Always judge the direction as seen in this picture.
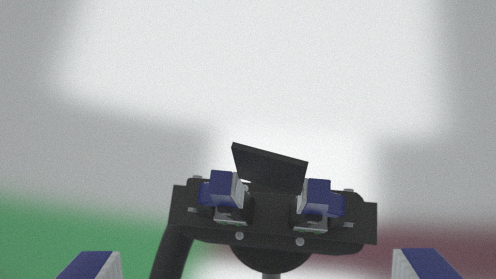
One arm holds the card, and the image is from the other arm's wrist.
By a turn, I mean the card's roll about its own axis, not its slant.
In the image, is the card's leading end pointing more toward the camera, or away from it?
toward
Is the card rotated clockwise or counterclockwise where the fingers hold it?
clockwise
